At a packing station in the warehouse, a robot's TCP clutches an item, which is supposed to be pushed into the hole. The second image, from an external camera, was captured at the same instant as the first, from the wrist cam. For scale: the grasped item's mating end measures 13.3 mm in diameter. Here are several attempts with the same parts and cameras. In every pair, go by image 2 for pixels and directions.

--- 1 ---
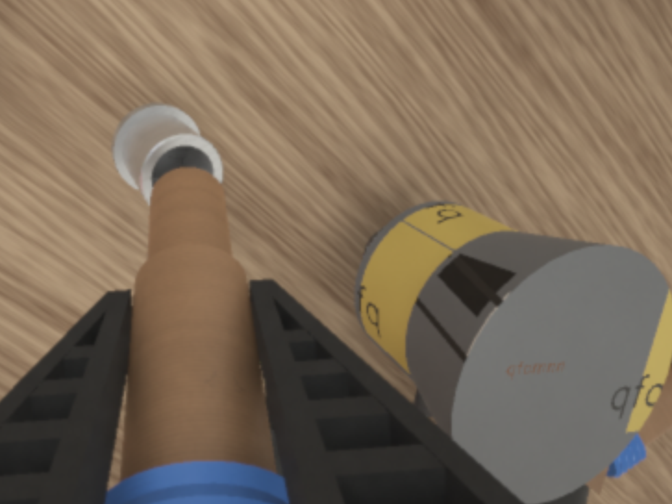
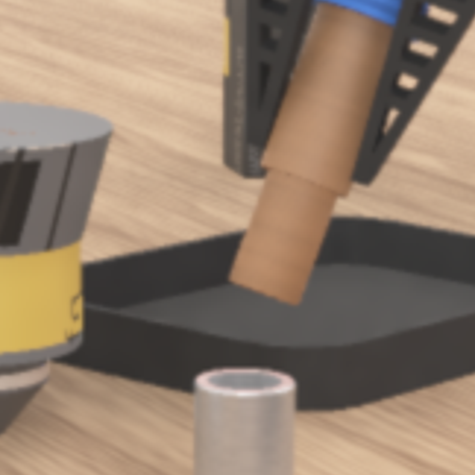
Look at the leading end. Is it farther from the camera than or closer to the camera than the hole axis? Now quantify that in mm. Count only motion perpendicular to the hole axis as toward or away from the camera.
3 mm closer

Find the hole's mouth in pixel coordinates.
(244, 380)

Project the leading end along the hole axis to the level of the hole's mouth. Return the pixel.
(262, 385)

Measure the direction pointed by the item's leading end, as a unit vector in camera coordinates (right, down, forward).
[-0.35, 0.93, 0.07]

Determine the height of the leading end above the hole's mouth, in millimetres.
17

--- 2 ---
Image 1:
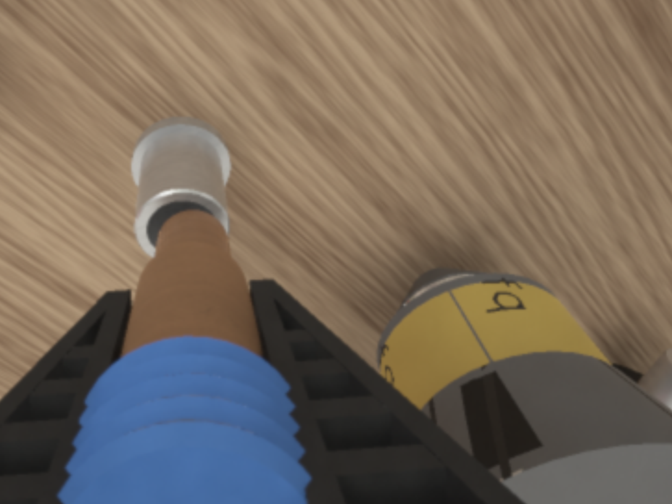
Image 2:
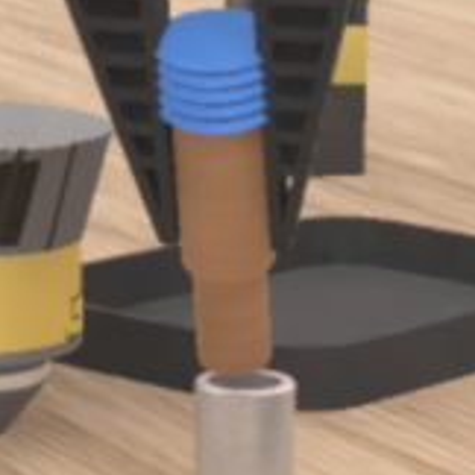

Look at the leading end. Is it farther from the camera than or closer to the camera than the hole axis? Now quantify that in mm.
0 mm

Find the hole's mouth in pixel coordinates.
(244, 380)

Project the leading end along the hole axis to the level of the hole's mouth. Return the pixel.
(234, 380)

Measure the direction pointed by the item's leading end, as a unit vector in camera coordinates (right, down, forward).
[0.01, 0.78, 0.62]

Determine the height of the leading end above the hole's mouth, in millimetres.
4

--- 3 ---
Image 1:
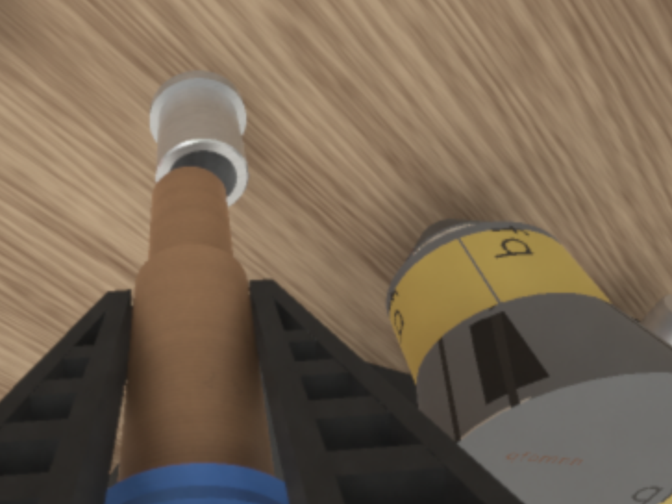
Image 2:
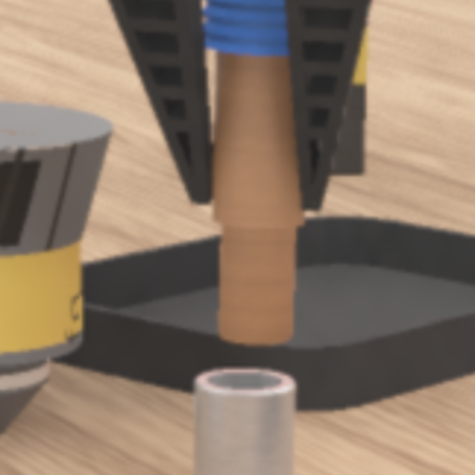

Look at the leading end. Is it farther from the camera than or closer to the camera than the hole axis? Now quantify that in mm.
4 mm closer

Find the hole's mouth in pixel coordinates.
(244, 380)

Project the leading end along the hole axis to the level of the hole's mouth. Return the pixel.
(254, 386)

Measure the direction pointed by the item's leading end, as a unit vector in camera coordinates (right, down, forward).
[-0.05, 0.94, 0.33]

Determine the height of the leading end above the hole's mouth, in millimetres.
9

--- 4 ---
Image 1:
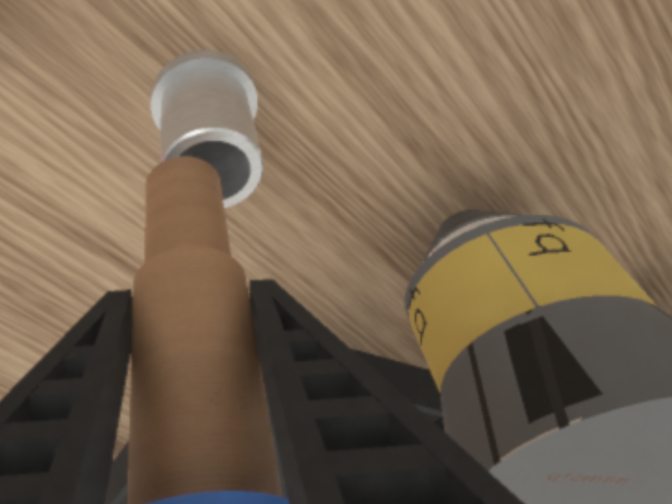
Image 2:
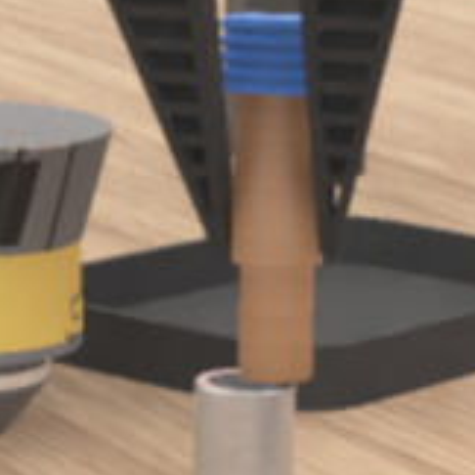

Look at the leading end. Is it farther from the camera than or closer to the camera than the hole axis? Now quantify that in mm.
0 mm

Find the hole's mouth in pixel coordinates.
(244, 380)

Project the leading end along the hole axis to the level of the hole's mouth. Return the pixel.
(275, 381)

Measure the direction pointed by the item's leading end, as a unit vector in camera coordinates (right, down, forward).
[-0.03, 0.97, 0.25]

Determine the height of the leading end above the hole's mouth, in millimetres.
1

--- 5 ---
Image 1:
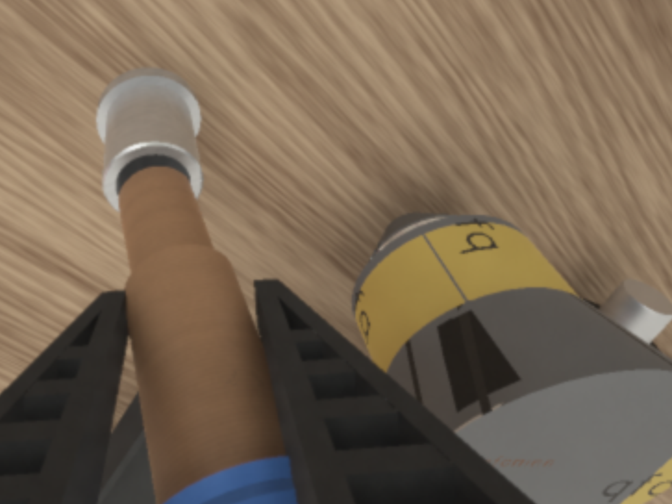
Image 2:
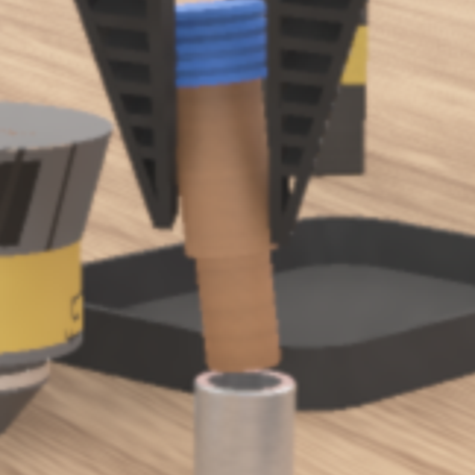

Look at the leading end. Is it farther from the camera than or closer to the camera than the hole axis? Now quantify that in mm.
0 mm

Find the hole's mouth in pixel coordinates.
(244, 380)

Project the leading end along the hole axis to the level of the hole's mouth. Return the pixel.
(244, 380)

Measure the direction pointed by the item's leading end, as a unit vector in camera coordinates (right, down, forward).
[0.09, 0.95, 0.29]

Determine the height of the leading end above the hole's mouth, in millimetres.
3
